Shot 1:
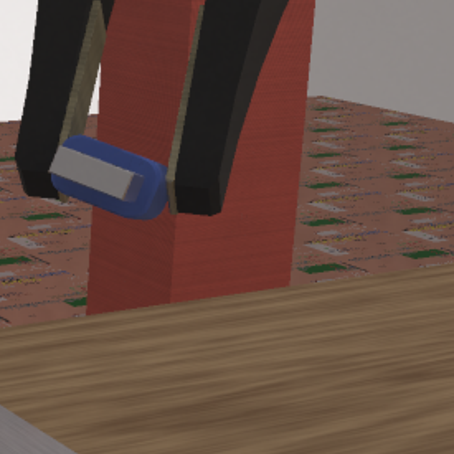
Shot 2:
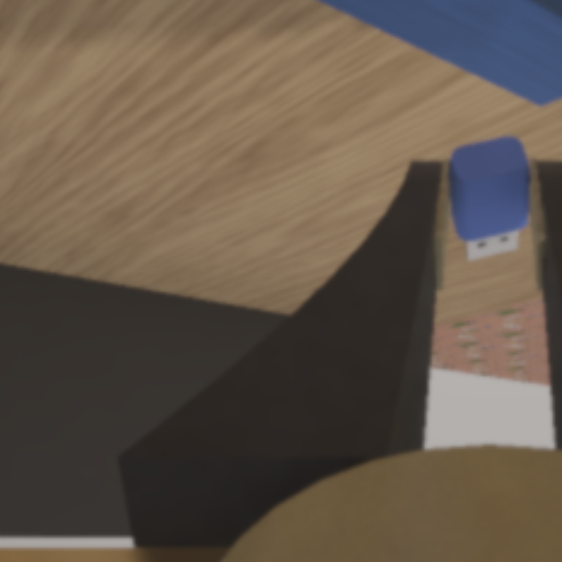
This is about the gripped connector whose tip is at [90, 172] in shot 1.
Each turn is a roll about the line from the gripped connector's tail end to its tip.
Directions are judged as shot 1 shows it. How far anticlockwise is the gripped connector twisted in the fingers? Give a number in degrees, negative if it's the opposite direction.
-15.4
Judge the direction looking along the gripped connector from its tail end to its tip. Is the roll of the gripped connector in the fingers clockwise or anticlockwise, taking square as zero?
anticlockwise
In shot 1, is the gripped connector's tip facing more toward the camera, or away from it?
toward
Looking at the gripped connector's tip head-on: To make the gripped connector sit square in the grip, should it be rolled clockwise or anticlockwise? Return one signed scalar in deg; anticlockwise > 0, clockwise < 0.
15.4
